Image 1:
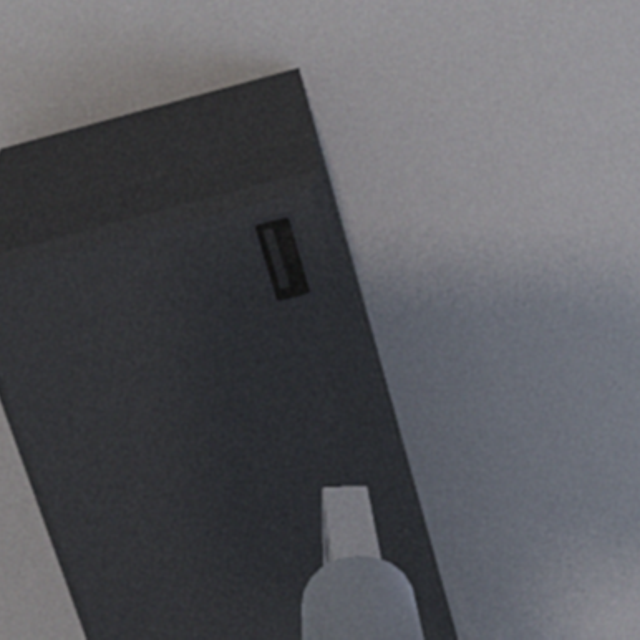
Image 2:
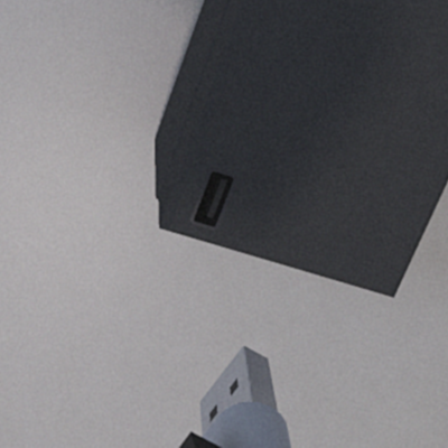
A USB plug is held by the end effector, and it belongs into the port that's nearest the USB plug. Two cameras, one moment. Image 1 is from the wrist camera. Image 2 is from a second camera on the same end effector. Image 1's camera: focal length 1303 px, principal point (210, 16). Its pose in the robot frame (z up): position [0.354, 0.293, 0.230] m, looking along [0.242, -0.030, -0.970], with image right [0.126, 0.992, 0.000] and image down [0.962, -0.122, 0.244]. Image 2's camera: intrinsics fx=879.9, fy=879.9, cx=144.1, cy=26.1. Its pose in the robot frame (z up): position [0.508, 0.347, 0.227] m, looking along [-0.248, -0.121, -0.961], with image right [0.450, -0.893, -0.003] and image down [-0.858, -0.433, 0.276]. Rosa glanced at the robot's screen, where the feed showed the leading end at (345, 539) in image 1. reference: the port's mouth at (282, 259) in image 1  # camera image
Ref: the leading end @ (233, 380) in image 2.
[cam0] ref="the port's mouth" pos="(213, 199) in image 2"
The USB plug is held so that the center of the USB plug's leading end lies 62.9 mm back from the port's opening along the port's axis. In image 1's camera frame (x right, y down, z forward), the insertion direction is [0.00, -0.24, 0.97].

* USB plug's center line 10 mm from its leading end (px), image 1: (355, 605)
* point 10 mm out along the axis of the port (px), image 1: (286, 289)
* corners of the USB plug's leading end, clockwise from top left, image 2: (243, 344), (268, 357), (224, 414), (198, 401)
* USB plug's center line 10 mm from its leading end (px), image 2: (239, 429)
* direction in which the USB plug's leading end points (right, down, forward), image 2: [0.01, -0.30, 0.96]
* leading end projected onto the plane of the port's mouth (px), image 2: (206, 187)
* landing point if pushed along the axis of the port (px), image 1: (302, 268)

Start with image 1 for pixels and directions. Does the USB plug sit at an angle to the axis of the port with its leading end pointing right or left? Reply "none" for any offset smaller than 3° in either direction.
none

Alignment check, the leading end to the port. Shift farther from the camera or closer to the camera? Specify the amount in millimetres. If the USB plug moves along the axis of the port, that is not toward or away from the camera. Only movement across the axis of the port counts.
1.8 mm closer

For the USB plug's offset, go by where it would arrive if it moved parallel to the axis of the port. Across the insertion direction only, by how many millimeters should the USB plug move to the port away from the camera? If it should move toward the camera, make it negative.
-1.8 mm

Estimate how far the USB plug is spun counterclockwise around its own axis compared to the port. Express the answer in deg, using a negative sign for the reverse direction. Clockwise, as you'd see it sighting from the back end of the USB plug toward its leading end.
-14

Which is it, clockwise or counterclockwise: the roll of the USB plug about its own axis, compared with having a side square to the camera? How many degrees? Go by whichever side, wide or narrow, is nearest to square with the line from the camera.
7° clockwise

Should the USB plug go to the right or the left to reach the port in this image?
The left

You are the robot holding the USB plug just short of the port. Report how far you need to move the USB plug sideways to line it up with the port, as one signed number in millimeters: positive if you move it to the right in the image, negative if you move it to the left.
-2.6 mm
